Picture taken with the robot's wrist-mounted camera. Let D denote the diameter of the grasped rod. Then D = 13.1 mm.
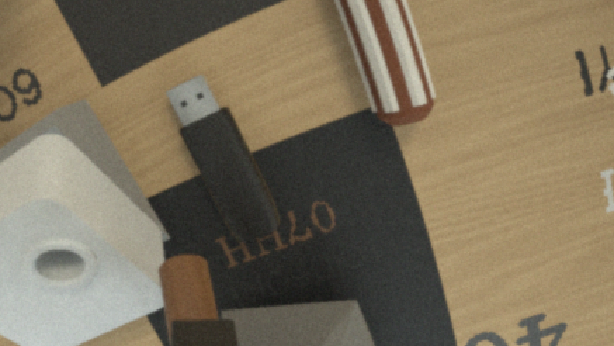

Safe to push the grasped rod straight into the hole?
No. Swing the grasped rod's tail end 5 degrees left and 13 degrees to the near side, pivoting on its tip. Shift the grasped rod 32.7 mm left and 3.1 mm to the far side. Then push it straight in.
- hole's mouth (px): (60, 268)
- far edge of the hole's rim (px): (62, 283)
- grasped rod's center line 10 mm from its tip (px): (188, 299)
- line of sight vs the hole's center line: 51 degrees
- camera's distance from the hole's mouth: 14.6 cm
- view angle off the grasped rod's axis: 64 degrees
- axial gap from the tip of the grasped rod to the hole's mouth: 3.0 mm
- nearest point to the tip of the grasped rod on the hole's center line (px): (59, 277)
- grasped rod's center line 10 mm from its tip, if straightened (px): (185, 295)
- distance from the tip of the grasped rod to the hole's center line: 32.8 mm
